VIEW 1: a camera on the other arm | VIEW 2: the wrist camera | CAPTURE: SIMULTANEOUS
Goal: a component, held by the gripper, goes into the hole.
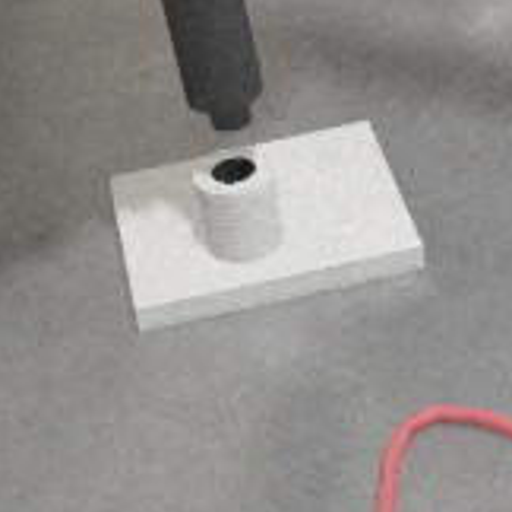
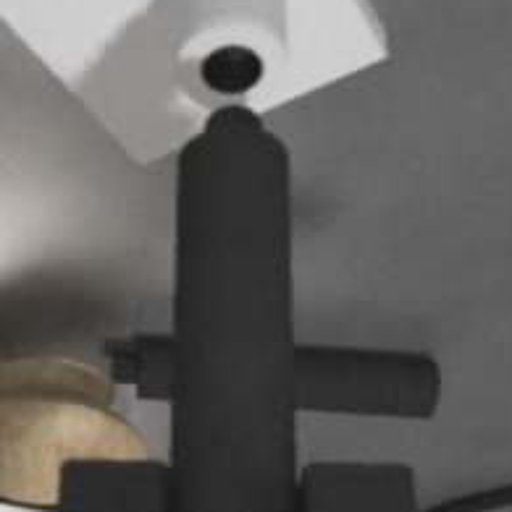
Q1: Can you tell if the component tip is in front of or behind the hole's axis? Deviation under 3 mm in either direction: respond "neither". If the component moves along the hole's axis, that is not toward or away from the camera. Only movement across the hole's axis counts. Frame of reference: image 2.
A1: neither

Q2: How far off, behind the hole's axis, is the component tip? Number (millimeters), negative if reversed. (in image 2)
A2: -1

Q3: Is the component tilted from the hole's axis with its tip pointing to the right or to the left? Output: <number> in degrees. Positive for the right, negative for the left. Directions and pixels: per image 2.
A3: 0

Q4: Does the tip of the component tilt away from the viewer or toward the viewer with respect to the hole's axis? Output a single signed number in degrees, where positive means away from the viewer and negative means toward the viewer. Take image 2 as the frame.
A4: -3

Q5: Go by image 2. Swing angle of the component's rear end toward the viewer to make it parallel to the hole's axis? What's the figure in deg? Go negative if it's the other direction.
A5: 3
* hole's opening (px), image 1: [233, 170]
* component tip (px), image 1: [231, 121]
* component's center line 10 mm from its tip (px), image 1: [218, 67]
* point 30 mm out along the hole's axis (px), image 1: [203, 8]
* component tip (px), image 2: [233, 124]
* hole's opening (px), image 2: [232, 70]
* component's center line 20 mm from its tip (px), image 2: [233, 275]
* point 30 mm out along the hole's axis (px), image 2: [232, 280]
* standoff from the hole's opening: 10 mm
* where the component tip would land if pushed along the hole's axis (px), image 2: [232, 61]
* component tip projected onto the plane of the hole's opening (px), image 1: [240, 171]
